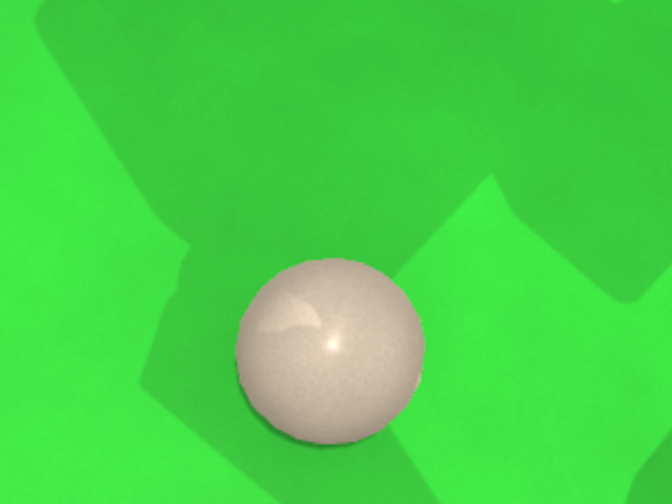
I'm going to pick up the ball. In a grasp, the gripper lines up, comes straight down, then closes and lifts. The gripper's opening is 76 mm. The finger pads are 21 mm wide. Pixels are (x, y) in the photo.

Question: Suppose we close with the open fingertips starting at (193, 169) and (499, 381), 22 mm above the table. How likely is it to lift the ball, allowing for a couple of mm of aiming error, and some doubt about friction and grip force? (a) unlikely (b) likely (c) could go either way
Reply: c
